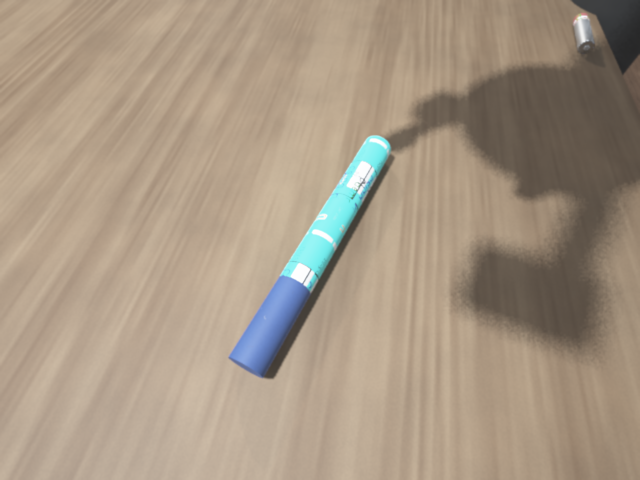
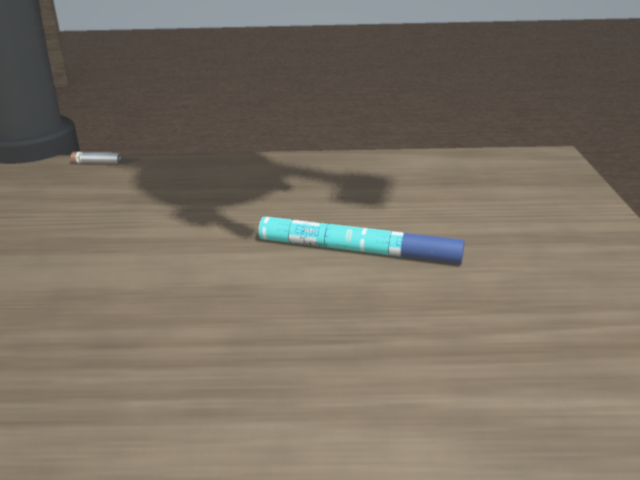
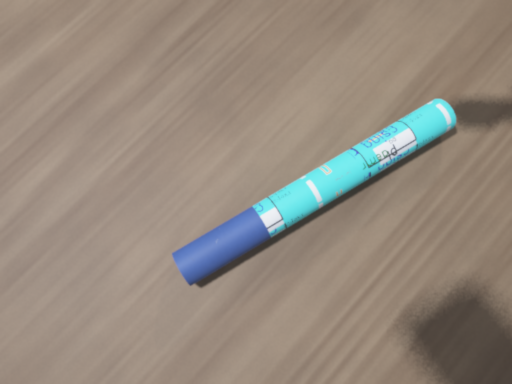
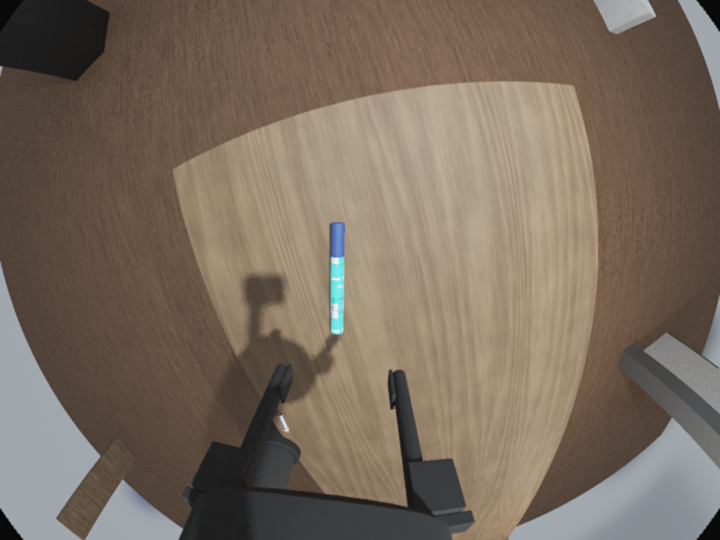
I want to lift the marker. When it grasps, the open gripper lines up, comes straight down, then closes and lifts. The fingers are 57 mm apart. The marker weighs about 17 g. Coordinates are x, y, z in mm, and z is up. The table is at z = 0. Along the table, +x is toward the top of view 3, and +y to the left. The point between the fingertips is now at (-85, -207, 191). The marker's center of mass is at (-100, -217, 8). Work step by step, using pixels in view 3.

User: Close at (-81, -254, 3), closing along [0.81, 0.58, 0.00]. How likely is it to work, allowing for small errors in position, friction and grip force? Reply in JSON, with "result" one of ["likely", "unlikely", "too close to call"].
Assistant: Open fingertips: (353, 106) and (430, 199)
Their height above the table: 3 mm
Way in: clear.
The fingers overlap it by 13 mm from their tips.
Width at the pads: 16 mm
Once gripped, the pads press on it about 5° from head-on.
Weight: about 17 g
Center of mass: (317, 188), 41 mm horizontally from the middle of where it's gripped
The pads can hold that.
Answer: {"result": "likely"}
